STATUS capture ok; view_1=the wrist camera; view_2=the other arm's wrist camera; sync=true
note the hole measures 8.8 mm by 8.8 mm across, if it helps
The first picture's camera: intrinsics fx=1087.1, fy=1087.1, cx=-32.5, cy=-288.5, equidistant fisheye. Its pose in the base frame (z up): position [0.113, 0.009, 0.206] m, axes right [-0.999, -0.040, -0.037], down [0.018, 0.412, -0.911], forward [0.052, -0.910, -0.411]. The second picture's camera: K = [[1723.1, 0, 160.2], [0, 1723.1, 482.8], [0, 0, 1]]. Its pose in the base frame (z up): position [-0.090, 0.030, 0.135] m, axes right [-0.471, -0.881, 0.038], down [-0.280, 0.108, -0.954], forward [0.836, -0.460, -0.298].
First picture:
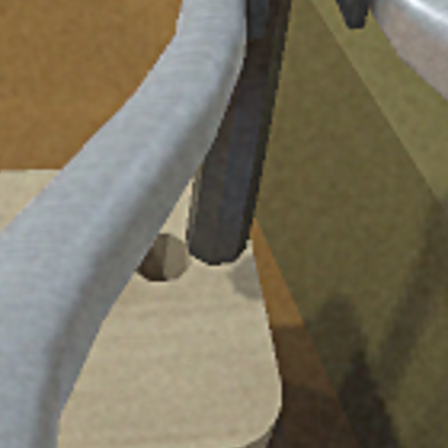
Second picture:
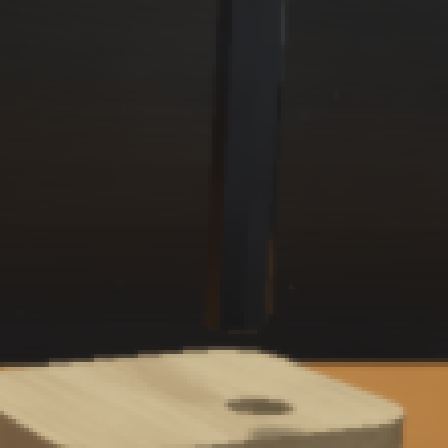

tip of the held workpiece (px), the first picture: (216,242)
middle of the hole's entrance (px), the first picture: (160,256)
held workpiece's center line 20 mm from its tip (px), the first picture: (233,140)
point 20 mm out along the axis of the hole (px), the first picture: (172,165)
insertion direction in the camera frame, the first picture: [0.04, 0.91, 0.41]
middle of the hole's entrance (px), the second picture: (260,406)
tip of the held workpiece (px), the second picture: (236,325)
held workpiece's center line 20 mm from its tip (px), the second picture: (244,162)
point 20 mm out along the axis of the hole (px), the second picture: (268,253)
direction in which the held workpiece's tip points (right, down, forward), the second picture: [-0.03, 0.96, 0.29]
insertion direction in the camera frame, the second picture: [-0.04, 0.95, 0.30]
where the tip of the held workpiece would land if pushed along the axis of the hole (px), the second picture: (231,422)
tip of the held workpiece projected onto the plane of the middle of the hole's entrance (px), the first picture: (205,296)
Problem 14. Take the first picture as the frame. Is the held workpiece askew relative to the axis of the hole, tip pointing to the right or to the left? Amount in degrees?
1° right
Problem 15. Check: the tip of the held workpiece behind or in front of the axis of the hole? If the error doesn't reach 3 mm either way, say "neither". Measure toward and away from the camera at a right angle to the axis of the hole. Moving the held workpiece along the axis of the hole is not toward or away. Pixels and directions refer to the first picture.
in front
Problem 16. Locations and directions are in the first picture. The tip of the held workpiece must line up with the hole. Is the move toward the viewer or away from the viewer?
away
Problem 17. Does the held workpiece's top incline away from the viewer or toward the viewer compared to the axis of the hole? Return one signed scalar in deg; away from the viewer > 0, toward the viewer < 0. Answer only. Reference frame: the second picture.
0
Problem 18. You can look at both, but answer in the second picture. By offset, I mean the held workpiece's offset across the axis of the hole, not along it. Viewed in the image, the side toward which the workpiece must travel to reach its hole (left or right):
Right
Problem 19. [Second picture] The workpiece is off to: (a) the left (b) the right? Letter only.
a
